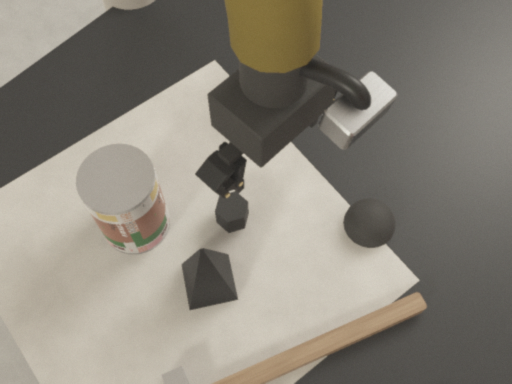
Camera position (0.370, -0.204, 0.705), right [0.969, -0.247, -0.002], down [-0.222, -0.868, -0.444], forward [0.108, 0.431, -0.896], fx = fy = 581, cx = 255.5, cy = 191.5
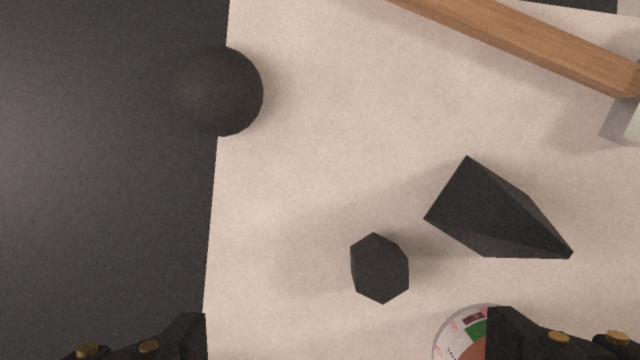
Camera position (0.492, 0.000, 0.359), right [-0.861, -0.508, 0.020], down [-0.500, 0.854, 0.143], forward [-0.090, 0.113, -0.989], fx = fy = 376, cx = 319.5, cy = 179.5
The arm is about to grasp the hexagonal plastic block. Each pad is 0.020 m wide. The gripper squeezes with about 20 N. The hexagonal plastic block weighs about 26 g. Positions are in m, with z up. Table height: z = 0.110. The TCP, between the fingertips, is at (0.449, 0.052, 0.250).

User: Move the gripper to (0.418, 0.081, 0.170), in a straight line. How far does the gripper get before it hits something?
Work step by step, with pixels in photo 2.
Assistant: Path of the gripper's tip: (347, 339) to (354, 326)
Height above the table: 0.140 m to 0.060 m
Nothing is in the way.
Answer: All the way
